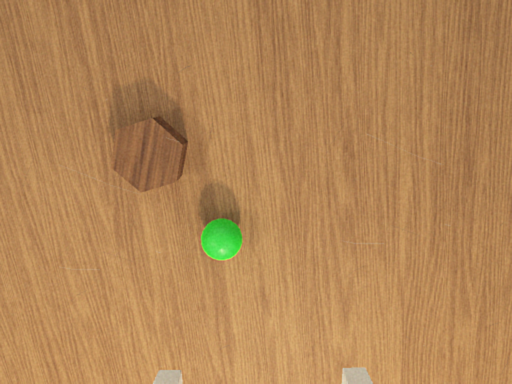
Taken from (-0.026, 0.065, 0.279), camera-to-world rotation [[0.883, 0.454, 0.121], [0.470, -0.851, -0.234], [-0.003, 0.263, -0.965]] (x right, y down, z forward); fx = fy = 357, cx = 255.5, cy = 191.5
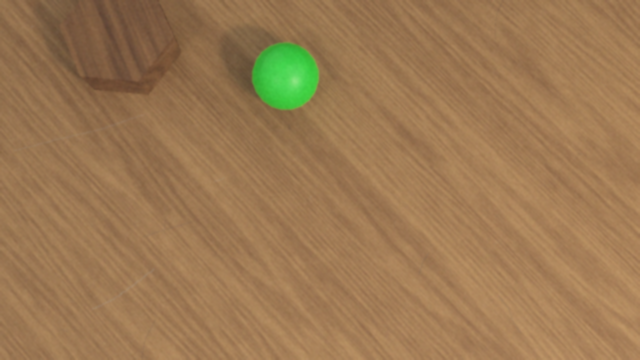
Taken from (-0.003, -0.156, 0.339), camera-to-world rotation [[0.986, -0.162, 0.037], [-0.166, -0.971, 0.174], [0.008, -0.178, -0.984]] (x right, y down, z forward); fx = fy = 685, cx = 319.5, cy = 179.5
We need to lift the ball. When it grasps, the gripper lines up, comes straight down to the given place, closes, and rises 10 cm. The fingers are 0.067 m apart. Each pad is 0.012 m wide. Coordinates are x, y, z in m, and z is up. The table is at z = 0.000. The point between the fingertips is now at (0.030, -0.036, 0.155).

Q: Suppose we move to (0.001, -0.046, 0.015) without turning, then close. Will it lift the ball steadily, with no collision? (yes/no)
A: yes
